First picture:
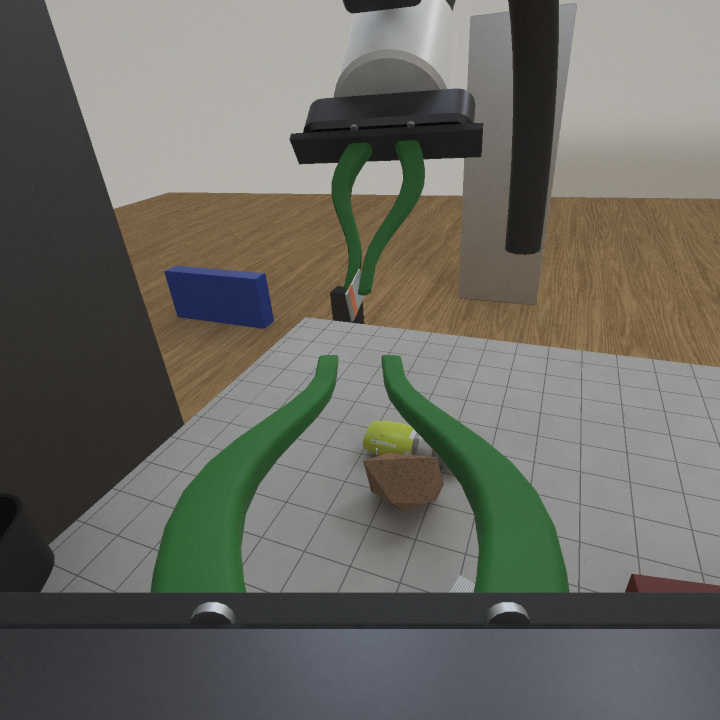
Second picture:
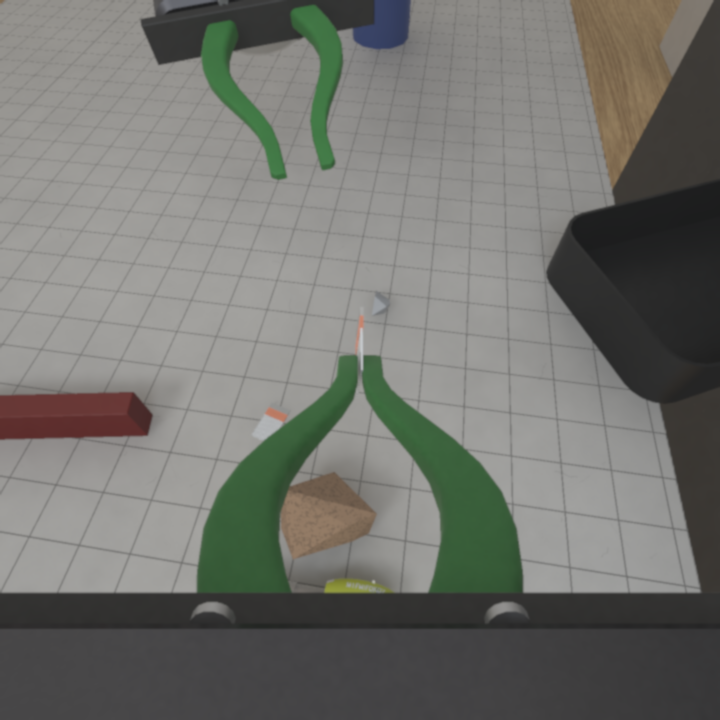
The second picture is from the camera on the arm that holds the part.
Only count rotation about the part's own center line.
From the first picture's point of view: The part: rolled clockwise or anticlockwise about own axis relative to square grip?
Anticlockwise
